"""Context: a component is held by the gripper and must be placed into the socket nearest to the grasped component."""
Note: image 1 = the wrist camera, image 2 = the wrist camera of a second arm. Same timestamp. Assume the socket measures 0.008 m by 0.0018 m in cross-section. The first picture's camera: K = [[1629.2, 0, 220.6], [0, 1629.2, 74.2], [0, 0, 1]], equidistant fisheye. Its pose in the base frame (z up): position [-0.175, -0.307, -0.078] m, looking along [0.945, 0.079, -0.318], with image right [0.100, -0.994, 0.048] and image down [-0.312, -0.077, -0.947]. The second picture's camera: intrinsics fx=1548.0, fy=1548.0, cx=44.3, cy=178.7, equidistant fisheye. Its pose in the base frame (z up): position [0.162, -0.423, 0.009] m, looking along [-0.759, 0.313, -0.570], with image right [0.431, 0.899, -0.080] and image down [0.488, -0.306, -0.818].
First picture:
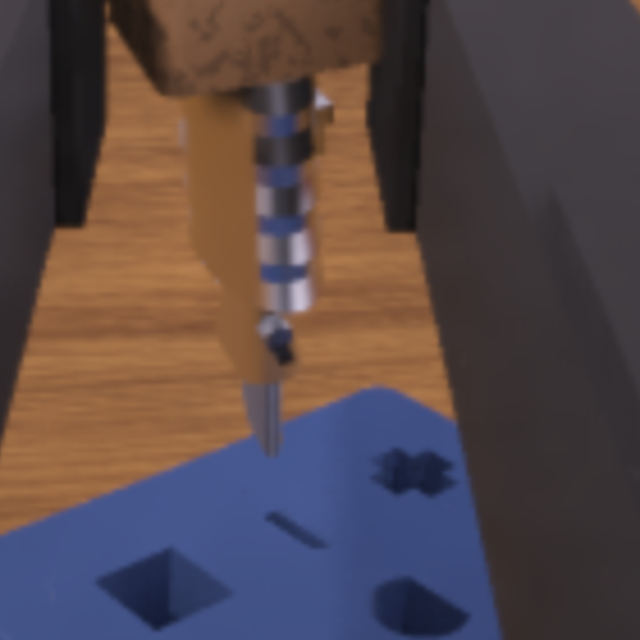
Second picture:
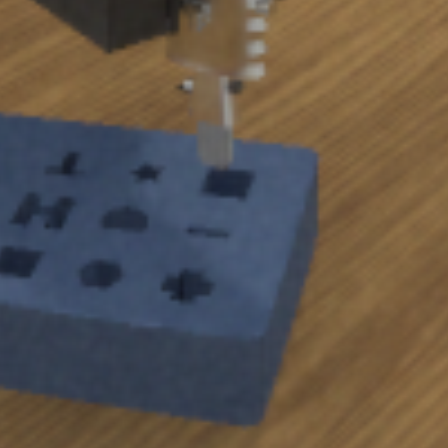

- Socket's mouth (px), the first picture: (296, 527)
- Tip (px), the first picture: (263, 438)
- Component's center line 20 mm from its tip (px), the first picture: (254, 254)
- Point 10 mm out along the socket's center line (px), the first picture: (303, 440)
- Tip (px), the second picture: (214, 164)
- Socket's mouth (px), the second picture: (208, 232)
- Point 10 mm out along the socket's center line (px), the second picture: (207, 189)
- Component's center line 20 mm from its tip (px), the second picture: (214, 66)
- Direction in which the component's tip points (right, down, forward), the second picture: [0.05, 0.89, 0.44]
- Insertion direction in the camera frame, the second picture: [0.08, 0.82, 0.57]
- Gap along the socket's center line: 12.1 mm
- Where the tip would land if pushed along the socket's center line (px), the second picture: (215, 216)
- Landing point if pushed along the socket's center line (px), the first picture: (256, 544)

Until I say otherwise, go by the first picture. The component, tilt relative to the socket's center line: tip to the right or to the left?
Right

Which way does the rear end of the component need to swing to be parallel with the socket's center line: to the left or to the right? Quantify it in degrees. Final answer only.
5° right

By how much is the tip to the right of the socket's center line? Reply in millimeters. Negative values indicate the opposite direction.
-3.8

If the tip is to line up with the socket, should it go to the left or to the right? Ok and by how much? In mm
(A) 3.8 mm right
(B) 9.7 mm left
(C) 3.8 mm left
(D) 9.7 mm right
A

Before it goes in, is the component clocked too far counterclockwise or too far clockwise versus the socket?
clockwise

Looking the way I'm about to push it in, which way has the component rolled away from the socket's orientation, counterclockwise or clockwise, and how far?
Clockwise, 23°.

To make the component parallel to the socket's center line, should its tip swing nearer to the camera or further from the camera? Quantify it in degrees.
7° nearer

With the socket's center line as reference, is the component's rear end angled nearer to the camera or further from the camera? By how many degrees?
7° nearer

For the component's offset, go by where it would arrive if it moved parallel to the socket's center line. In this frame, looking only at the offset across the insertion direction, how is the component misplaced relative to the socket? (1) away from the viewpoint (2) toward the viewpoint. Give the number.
2

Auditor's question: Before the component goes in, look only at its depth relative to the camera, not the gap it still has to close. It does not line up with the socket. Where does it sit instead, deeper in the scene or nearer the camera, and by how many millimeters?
Nearer the camera, 3.5 mm

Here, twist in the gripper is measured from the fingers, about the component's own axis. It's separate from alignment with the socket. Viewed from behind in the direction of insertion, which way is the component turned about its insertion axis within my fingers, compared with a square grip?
Anticlockwise

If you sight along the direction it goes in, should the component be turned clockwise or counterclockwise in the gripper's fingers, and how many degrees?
Clockwise, 18 degrees

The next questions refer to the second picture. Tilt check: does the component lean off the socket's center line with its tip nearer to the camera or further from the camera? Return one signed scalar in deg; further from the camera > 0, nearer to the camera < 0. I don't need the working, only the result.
-9

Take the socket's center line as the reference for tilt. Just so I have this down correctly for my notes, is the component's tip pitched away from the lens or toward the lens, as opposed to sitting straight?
Toward
